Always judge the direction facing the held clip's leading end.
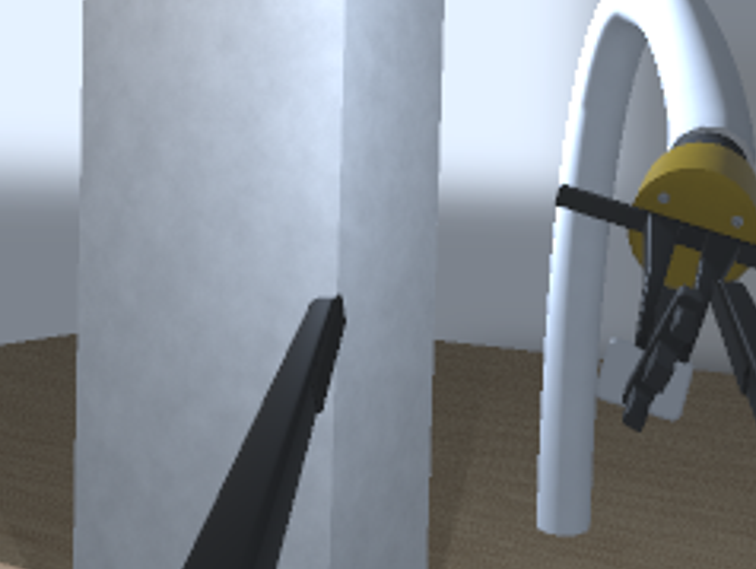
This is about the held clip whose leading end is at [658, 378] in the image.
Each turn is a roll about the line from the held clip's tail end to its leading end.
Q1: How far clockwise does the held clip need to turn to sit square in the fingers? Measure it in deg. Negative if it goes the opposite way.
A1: -11
